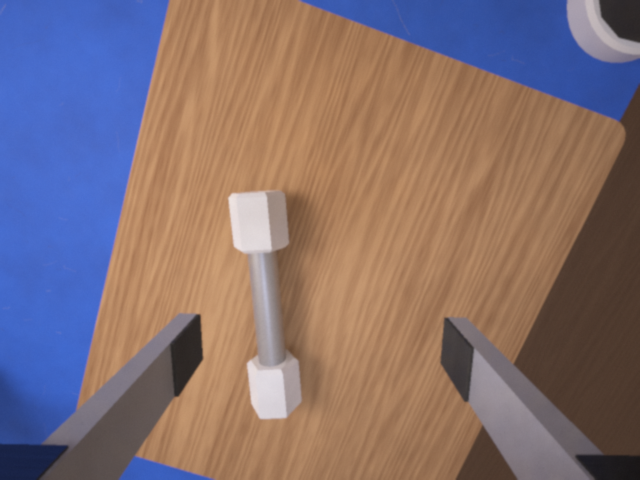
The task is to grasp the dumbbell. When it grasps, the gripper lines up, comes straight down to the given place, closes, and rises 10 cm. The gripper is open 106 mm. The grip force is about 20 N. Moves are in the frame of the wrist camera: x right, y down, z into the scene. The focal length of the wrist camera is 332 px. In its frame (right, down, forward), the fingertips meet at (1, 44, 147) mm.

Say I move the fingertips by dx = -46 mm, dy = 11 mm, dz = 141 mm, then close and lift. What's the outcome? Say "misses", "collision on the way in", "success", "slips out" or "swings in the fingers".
success

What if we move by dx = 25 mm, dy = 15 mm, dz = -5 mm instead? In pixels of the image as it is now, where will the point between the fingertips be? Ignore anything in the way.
(380, 376)

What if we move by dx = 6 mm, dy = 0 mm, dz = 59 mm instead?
(330, 310)

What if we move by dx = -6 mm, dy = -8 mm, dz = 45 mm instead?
(310, 301)

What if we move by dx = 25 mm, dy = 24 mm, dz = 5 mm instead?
(376, 386)

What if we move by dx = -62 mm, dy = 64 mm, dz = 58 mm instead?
(221, 414)

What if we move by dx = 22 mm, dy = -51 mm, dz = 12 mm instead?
(367, 225)

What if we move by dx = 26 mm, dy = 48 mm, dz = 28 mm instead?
(371, 413)
